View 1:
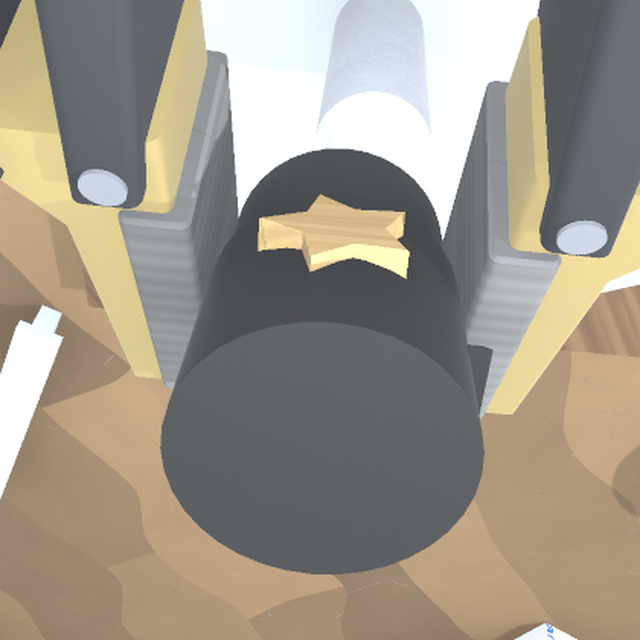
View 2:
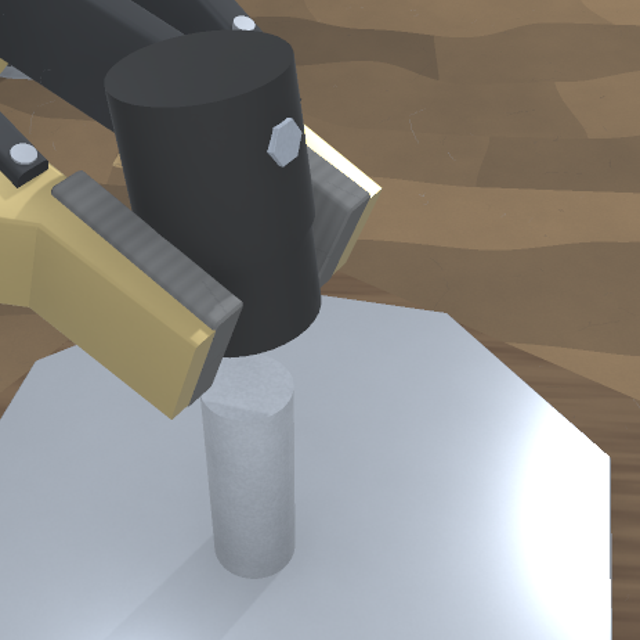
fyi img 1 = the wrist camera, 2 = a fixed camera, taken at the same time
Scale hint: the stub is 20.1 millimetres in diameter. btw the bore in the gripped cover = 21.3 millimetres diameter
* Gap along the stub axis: 27 mm
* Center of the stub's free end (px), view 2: (246, 386)
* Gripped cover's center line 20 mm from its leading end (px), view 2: (226, 218)
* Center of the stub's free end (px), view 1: (372, 148)
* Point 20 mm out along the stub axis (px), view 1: (369, 208)
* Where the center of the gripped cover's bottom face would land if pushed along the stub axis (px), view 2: (247, 404)
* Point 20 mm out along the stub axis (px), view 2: (243, 315)
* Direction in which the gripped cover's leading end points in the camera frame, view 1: [0.04, -0.53, 0.85]
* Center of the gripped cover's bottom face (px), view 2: (242, 308)
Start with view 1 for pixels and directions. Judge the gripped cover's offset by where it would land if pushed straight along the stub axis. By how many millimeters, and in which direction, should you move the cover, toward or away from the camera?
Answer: 3 mm toward the camera
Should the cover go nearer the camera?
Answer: Yes
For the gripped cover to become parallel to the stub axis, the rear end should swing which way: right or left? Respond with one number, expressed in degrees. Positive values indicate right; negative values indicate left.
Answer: -1
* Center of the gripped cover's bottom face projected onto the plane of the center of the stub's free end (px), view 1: (346, 164)
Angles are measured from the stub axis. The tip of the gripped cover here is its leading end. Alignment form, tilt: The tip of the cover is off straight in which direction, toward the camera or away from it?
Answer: The tip is off straight by 8° away from the camera.
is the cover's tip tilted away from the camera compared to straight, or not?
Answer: yes
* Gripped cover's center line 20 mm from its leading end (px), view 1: (333, 314)
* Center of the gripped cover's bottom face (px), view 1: (338, 248)
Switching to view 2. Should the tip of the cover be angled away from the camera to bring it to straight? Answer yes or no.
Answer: yes
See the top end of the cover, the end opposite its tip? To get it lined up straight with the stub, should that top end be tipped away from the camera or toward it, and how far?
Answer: Toward the camera, 6 degrees.
